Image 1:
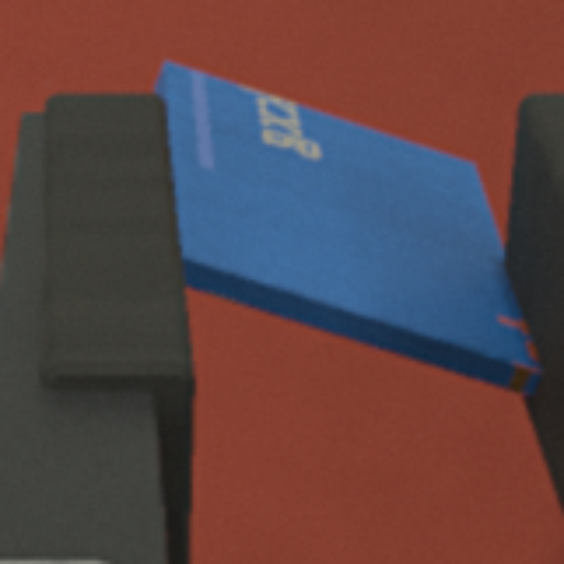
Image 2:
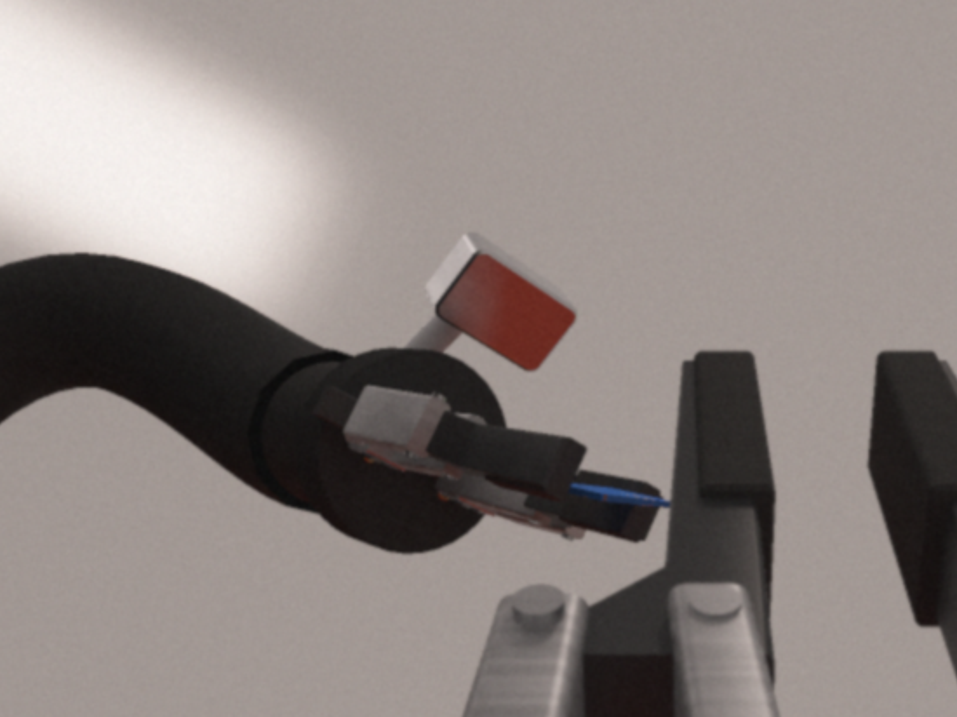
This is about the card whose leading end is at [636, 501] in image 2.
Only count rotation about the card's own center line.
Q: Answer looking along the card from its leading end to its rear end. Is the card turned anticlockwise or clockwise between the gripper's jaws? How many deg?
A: Anticlockwise, 19.1°
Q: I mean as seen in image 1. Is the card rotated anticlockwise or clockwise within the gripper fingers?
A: Clockwise
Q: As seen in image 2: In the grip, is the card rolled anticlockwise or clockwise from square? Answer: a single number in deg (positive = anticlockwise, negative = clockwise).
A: 19.1
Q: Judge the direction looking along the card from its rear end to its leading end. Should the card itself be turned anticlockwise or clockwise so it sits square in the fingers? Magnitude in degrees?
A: Anticlockwise, 19.1°
